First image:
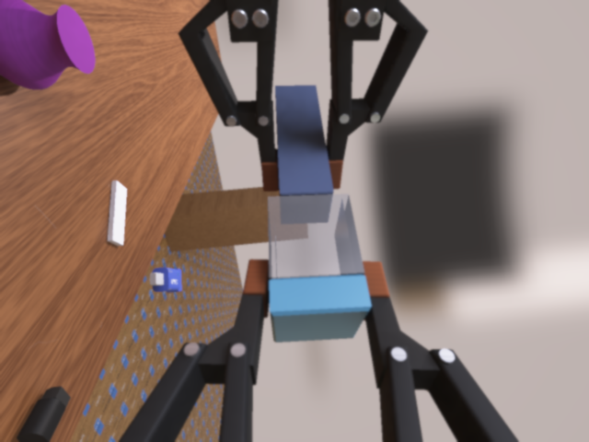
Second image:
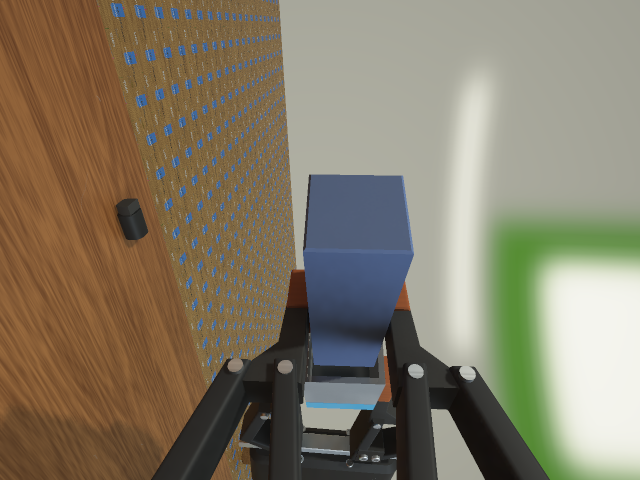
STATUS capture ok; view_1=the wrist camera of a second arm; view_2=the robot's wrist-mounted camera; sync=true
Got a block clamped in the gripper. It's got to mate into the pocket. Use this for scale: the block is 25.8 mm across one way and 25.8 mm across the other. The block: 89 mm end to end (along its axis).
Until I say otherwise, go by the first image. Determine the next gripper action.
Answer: It's lined up and straight, so push it straight in.
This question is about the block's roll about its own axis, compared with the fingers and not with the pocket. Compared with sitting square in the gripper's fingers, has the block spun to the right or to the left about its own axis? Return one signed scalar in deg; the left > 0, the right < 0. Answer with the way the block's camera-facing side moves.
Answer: 0
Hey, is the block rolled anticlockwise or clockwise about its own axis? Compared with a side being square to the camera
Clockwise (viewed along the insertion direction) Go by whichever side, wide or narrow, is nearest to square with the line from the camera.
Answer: Anticlockwise
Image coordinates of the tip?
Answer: (305, 209)
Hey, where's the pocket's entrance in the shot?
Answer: (306, 218)
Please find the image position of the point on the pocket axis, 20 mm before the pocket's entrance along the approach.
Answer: (303, 188)
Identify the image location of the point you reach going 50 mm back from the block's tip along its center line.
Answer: (299, 142)
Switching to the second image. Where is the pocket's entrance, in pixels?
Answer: (343, 342)
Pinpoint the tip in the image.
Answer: (343, 337)
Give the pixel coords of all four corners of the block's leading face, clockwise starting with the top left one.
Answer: (317, 311), (369, 313), (372, 365), (315, 363)
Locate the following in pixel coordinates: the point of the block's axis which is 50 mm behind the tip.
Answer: (349, 283)
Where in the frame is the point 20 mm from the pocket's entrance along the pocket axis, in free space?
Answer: (344, 324)
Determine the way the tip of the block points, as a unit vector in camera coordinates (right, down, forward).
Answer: [0.02, 0.59, 0.81]
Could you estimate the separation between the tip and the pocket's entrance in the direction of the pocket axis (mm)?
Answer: 6 mm
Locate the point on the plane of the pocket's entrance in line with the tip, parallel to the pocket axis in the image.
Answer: (343, 342)
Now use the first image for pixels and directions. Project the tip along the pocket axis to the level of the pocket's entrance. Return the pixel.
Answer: (306, 218)
